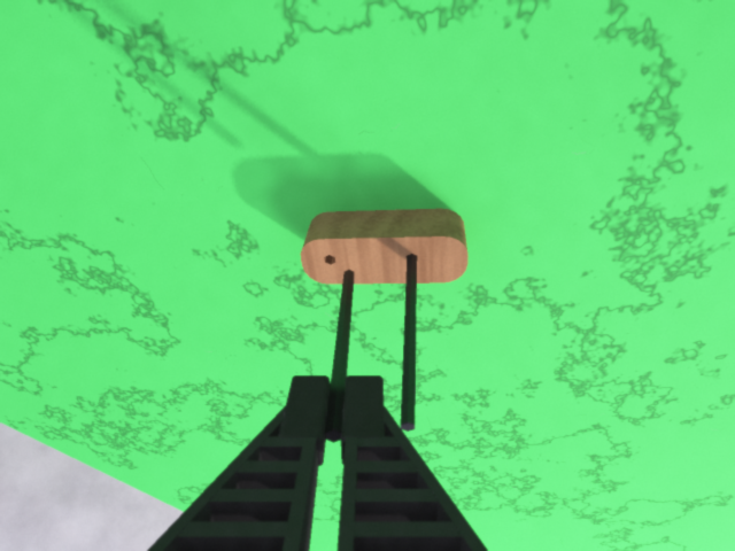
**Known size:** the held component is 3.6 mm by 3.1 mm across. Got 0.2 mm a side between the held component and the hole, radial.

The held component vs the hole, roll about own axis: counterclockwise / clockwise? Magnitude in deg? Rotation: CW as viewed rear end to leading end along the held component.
Hard to tell from this view: probably between 10° clockwise and 21° counterclockwise. I'd look again from closer, or from another side.
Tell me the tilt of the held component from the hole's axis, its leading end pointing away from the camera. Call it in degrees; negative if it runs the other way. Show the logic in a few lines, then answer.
If it were straight, the held component would be seen about 41° from end-on
It's seen about 28° from end-on
Its rear end leans 41 - 28 = 13° closer to the camera, so its leading end points farther from the camera
So: 13
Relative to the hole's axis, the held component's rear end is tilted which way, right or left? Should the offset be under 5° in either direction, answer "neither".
neither
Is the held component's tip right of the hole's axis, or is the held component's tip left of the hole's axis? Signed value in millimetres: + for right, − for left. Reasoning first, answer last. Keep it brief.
Leading end at (349, 274), hole at (329, 259)
Gap along the axis ≈ 8.6 mm
Pushed straight in, it lands at (352, 256)
Its miss has a component of 21.5 px right
Scale that way ≈ 3.19 px/mm
Offset = 21.5 / 3.19 = 6.7 mm
So: 6.7
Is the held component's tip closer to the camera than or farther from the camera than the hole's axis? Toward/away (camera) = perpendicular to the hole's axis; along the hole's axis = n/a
Closer
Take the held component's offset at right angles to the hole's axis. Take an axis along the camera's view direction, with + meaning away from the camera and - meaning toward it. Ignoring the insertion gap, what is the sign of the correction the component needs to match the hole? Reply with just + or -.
+
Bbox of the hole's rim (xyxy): [324, 255, 335, 264]
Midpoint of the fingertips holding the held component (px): (338, 387)
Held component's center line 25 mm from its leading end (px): (344, 320)
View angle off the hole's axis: 40°
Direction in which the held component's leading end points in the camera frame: [0.00, -0.47, 0.88]
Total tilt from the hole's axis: 14°
